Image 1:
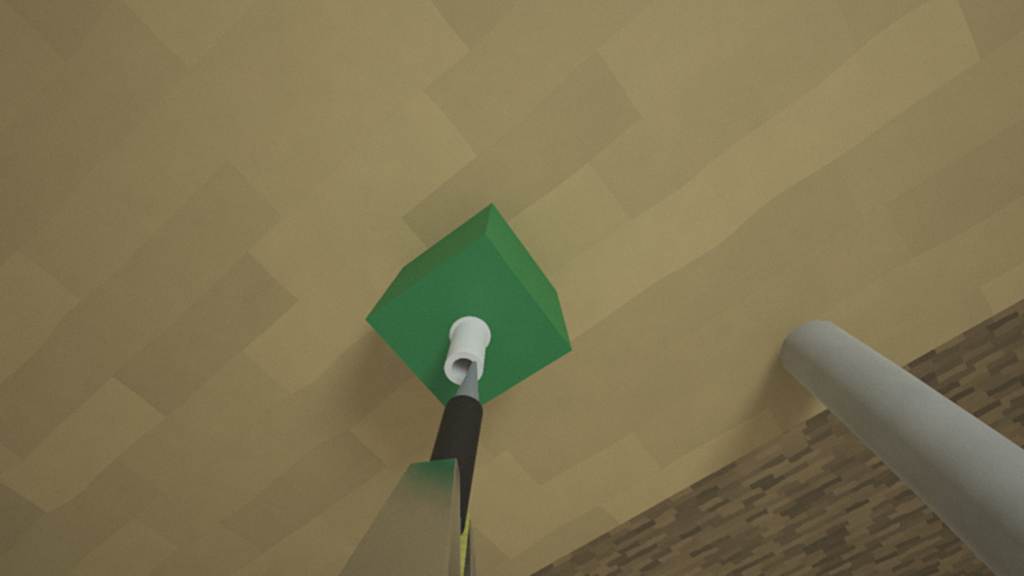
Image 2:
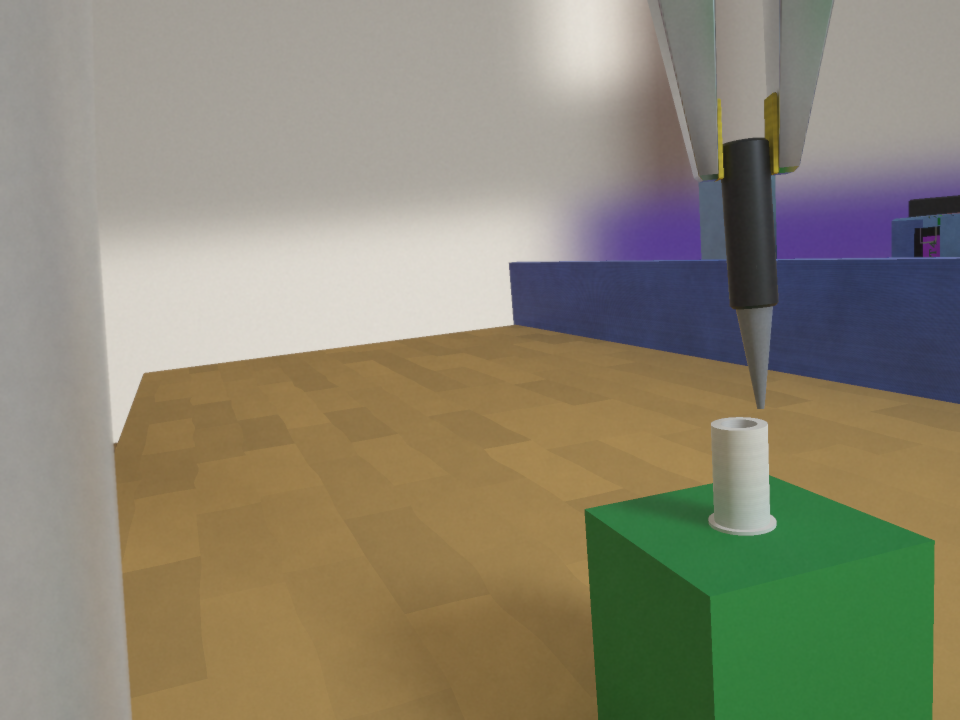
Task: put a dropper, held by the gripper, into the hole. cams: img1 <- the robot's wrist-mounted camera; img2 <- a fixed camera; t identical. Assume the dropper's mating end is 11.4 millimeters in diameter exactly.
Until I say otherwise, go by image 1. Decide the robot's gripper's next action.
Swing the dropper's tail end 2 degrees right and 2 degrees to the near side, pivoting on its tip. Shift the dropper 5 mm left and 8 mm to the far side. Then guide it straight in.
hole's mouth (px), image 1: [463, 368]
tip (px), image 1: [474, 363]
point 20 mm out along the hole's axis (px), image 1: [459, 392]
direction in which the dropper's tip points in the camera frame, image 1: [0.04, -0.39, 0.92]
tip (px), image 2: [760, 408]
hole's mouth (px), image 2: [738, 423]
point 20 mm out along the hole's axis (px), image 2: [737, 365]
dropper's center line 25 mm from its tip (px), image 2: [755, 332]
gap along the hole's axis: 7 mm
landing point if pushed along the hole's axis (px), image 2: [761, 428]
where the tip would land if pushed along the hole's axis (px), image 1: [475, 355]
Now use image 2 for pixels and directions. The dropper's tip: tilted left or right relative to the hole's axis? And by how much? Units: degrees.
2 degrees right
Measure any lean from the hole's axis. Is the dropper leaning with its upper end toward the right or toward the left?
Its upper end is leaning toward the left.
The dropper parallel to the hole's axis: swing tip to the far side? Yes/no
yes
